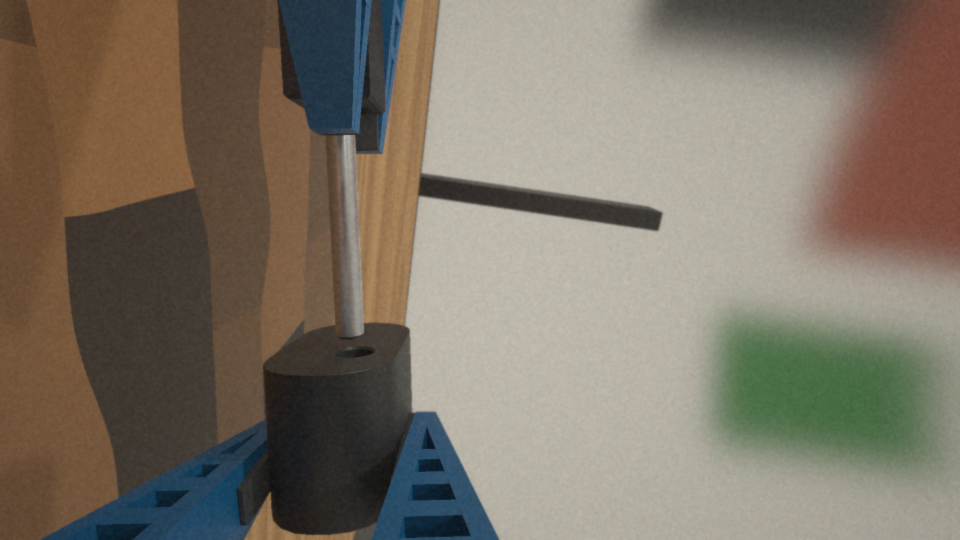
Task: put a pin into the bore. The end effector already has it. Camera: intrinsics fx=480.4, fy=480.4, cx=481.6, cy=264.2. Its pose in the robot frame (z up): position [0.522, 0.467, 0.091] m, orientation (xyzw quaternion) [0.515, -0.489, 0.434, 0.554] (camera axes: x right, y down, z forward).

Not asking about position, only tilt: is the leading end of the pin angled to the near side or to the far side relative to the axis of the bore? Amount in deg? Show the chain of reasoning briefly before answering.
If it were straight, the pin would be seen about 77° from end-on
It's seen about 76° from end-on
Its back end leans 77 - 76 = 1° to the near side, so its leading end points to the far side
Answer: far side, 1 degree
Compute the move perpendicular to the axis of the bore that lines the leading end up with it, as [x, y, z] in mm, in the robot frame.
[0.2, 2.7, 1.4]
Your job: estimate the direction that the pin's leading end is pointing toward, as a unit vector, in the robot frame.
[-0.99, -0.02, 0.16]
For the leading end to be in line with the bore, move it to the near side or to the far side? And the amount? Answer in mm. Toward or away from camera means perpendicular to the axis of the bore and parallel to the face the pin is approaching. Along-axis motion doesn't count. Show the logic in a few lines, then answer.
Leading end at [350, 337], bore at [354, 351]
Gap along the axis ≈ 1.6 mm
Pushed straight in, it lands at [350, 347]
Its miss has a component of 4.9 px to the far side
Scale that way ≈ 1.62 px/mm
Offset = 4.9 / 1.62 = 3.0 mm
Answer: near side, 3.0 mm
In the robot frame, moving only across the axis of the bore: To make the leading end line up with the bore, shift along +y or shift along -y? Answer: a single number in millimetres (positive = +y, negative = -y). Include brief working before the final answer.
Move right ≈ 0.6 mm, along [0.15, -0.29, 0.94]
Move to the far side ≈ -3.0 mm, along [-0.05, -0.96, -0.29]
y: 0.6 × -0.29 + -3.0 × -0.96 = 2.7 mm
Answer: +2.7
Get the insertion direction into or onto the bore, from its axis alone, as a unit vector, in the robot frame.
[-0.99, 0.00, 0.16]
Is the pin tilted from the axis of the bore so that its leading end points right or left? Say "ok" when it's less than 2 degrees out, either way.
ok
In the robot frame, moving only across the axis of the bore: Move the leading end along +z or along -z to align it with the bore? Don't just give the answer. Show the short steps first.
Move right ≈ 0.6 mm, along [0.15, -0.29, 0.94]
Move to the far side ≈ -3.0 mm, along [-0.05, -0.96, -0.29]
z: 0.6 × 0.94 + -3.0 × -0.29 = 1.4 mm
Answer: +z
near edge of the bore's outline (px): [354, 356]
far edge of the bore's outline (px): [354, 347]
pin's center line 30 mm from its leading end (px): [340, 146]
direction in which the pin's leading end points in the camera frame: [0.02, 0.99, 0.11]
